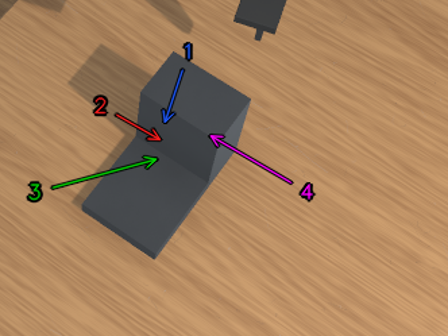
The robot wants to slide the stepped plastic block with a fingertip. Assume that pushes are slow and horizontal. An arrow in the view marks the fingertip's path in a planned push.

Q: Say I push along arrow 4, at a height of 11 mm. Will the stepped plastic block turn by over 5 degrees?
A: Yes.
